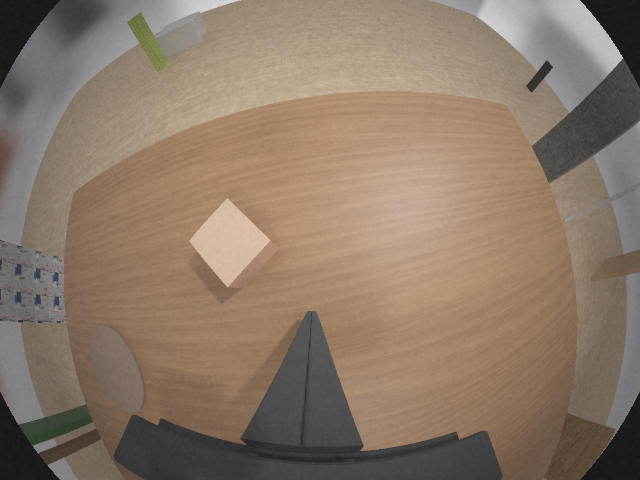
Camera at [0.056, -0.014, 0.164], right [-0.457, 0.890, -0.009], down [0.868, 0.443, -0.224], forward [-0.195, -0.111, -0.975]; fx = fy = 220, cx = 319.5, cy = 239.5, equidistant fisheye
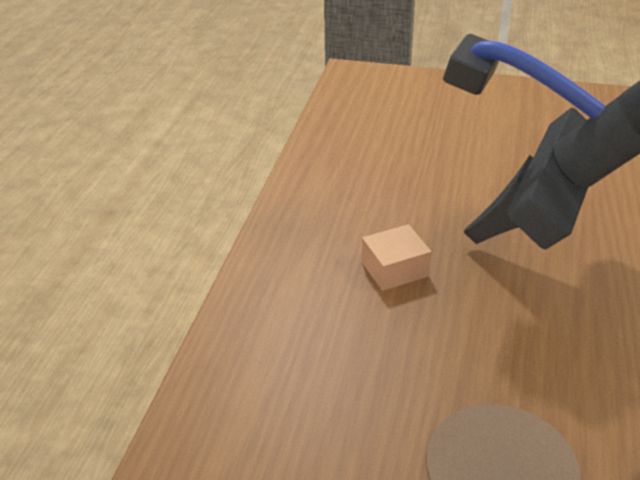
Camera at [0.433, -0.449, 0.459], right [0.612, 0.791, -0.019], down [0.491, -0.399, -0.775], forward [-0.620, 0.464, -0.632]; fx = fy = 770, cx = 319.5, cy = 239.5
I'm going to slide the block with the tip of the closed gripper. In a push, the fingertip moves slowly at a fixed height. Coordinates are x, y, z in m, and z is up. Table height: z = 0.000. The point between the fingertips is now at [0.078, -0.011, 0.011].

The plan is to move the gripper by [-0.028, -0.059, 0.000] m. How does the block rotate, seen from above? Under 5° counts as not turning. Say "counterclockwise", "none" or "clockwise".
counterclockwise
